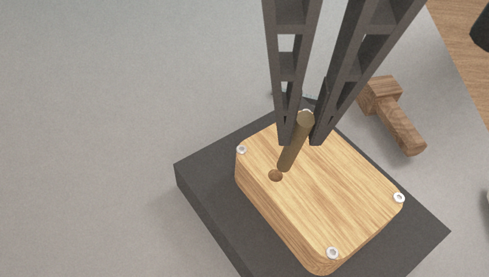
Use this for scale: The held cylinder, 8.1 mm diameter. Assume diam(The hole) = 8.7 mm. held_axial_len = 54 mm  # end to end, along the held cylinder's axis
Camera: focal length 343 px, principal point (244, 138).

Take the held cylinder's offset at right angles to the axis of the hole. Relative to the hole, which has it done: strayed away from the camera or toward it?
away
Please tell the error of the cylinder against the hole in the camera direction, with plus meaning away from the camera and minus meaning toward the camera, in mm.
+1.9 mm
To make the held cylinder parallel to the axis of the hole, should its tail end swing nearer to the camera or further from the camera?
Further
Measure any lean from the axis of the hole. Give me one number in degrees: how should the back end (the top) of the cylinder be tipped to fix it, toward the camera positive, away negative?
-11°
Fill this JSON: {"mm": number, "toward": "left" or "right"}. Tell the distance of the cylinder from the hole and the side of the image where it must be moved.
{"mm": 3.0, "toward": "left"}
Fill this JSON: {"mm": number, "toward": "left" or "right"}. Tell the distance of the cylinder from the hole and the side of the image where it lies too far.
{"mm": 3.0, "toward": "right"}
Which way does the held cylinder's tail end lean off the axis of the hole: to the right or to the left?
Right
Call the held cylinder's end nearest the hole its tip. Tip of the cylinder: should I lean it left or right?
Right.
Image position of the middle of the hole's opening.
(275, 175)
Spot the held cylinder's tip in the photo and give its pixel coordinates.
(283, 165)
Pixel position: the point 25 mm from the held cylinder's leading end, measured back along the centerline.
(292, 147)
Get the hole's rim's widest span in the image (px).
15
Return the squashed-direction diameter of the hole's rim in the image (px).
13
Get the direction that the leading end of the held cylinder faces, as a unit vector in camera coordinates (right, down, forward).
[-0.07, 0.43, 0.90]
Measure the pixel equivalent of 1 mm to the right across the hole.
1.8
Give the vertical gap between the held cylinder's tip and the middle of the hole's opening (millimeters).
8.9
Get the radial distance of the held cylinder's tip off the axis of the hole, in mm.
3.6
